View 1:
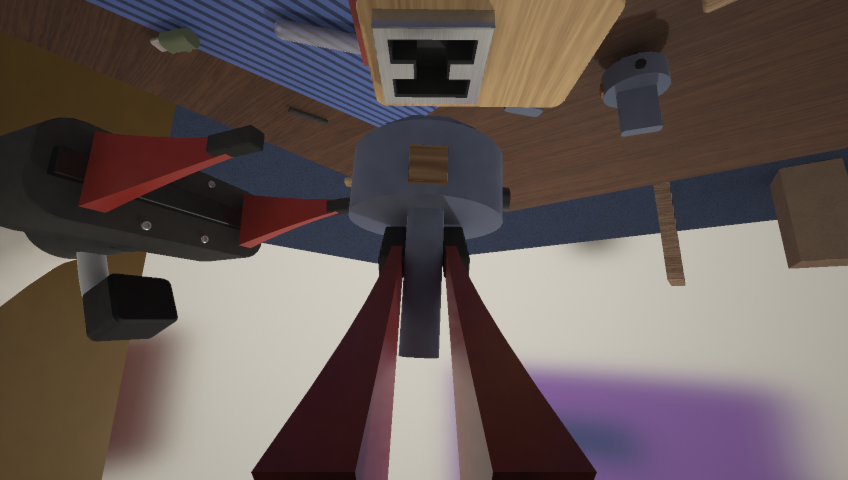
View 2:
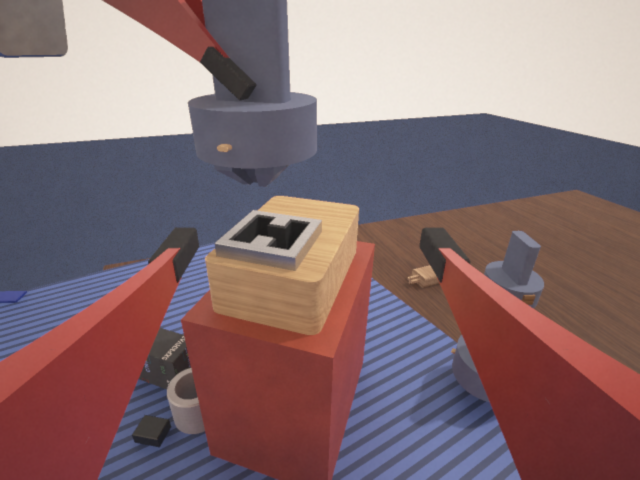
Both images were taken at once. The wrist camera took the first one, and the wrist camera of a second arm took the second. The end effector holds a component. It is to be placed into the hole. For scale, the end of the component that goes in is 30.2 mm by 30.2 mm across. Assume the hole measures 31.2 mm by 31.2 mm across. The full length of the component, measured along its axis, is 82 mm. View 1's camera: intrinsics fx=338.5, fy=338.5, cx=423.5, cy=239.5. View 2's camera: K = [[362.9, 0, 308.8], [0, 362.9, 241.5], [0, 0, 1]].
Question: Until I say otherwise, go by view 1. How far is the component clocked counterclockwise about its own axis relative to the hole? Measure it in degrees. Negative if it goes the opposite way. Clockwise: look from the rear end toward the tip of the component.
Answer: -1

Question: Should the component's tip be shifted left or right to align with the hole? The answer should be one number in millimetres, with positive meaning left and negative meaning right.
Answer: -0.4

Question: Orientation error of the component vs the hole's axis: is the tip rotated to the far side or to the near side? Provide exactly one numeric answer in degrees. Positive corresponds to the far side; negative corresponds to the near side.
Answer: 0

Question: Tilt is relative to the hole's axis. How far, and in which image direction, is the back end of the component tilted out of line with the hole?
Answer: 2° to the left

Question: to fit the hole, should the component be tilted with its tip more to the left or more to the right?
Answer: left

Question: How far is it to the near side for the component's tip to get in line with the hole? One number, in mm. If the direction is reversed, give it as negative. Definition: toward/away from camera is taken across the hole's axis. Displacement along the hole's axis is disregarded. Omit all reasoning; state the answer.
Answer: -4.7

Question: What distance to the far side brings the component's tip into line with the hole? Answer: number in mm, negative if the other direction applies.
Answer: 4.7

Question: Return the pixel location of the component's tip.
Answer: (430, 125)

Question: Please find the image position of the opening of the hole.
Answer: (431, 71)

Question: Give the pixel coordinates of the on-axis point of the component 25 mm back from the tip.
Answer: (427, 186)

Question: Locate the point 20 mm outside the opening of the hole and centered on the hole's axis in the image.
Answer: (431, 115)

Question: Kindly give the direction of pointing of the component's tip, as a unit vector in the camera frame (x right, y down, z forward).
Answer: [0.05, -0.97, 0.22]

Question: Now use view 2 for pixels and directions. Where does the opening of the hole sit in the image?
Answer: (271, 230)

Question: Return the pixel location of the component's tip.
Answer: (259, 181)

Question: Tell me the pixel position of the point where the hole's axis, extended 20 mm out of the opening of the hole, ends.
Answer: (269, 195)

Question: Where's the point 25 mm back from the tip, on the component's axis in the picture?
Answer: (255, 130)

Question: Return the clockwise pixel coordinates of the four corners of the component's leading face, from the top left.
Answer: (242, 184), (254, 175), (276, 178), (265, 187)

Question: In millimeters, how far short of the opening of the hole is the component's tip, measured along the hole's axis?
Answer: 27.3 mm

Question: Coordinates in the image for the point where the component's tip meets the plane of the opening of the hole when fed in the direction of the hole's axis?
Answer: (263, 229)

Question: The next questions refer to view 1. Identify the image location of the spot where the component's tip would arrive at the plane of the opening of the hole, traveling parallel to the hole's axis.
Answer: (430, 63)
